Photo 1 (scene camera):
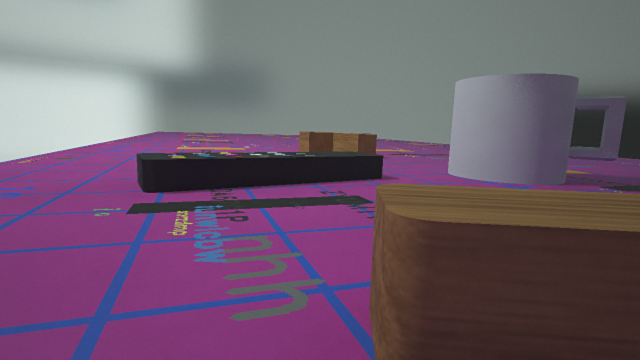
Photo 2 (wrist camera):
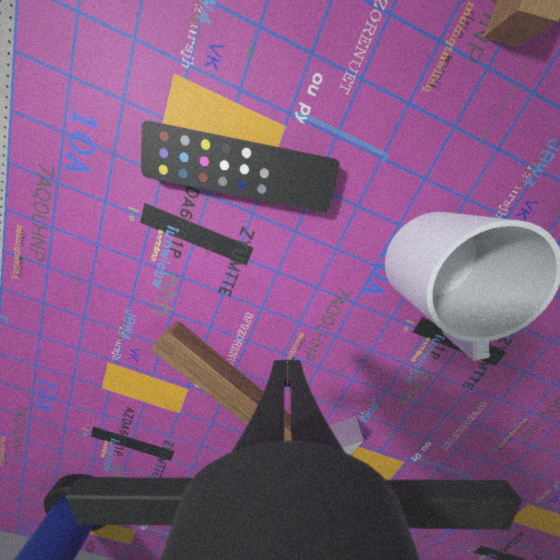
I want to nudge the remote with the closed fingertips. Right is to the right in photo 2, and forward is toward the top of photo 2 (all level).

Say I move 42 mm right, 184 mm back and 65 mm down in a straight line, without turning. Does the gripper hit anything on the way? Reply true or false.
false
